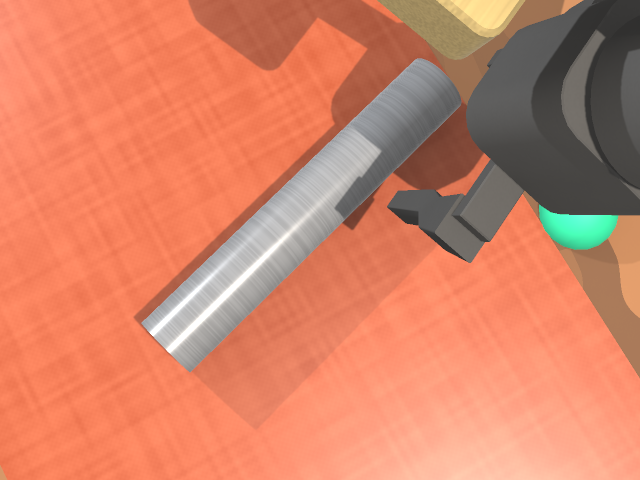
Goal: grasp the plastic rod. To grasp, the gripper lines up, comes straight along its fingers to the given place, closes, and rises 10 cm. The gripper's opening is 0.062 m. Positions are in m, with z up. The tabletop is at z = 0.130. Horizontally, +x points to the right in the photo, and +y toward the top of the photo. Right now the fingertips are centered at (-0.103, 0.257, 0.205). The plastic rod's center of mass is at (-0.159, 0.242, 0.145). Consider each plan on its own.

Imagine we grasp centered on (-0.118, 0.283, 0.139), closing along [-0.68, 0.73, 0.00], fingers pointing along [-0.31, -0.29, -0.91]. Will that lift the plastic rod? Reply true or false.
true

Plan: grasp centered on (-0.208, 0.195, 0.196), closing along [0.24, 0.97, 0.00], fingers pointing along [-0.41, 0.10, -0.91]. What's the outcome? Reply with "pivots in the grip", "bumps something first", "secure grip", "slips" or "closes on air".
closes on air

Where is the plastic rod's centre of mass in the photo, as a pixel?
(306, 210)
